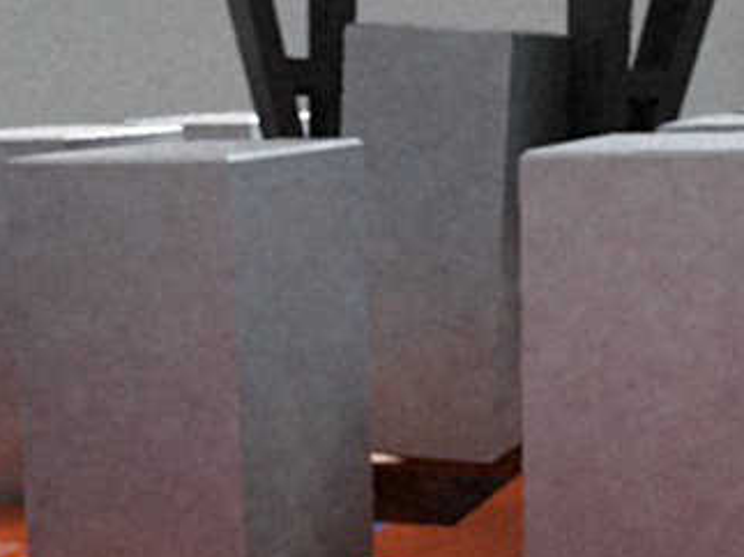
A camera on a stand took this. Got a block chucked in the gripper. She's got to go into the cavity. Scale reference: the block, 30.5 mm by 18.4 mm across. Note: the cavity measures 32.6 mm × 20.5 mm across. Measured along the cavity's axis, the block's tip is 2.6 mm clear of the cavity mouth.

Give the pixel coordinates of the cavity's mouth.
x=400, y=484
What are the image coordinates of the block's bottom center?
x=448, y=435
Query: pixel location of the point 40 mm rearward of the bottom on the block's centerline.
x=464, y=89
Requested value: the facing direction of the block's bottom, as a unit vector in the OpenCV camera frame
[-0.04, 0.98, 0.19]
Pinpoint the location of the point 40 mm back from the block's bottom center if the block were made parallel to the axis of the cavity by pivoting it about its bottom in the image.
x=441, y=88
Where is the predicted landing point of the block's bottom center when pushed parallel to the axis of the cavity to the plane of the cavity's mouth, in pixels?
x=448, y=456
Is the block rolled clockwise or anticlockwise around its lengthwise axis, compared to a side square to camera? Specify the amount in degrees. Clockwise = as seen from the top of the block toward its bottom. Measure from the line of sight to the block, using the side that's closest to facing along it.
Clockwise, 16 degrees
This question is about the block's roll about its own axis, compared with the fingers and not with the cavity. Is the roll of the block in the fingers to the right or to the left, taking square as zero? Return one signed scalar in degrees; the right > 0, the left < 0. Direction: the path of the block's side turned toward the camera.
-29
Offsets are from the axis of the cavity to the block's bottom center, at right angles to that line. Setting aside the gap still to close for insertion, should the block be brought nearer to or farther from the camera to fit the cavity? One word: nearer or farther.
nearer
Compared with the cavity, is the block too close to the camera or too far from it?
Too far
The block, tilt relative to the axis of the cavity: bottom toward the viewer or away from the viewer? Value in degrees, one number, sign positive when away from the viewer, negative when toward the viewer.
0
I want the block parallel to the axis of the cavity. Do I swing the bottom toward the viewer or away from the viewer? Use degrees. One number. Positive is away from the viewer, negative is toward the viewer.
0
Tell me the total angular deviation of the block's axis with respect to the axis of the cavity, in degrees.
4 degrees
